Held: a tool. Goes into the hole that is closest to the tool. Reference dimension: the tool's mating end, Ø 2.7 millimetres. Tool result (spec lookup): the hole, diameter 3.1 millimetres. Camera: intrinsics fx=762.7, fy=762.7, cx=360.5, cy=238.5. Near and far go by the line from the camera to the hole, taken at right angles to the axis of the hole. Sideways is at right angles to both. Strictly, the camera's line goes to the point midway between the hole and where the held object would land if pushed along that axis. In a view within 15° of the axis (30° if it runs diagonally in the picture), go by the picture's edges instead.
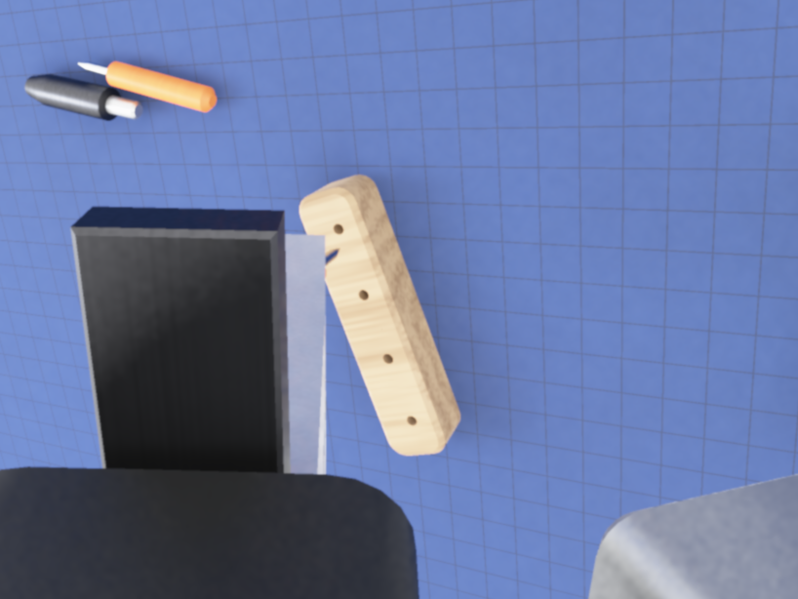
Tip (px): [339, 248]
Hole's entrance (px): [338, 229]
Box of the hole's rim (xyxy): [333, 223, 343, 234]
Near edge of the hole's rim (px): [342, 226]
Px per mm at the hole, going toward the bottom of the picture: 3.8
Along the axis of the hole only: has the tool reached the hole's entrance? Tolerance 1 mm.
No
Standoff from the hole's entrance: 9.8 mm
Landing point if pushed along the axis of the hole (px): [356, 235]
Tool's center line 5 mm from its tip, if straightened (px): [330, 255]
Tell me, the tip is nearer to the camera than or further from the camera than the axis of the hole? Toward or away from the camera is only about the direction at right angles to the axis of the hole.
Nearer
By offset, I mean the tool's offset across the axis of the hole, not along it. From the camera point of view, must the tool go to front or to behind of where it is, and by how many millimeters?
To behind, 3.4 mm
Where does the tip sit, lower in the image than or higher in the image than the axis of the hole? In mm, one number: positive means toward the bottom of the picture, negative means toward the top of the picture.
+4.2
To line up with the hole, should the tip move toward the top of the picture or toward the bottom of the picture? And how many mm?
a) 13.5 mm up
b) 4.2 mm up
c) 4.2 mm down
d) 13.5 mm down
b
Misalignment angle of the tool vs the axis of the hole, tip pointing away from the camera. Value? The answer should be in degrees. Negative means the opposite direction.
0
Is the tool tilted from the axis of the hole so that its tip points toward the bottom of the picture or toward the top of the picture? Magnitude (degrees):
1 deg up
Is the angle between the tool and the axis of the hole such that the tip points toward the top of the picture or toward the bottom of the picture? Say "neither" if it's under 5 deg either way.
neither
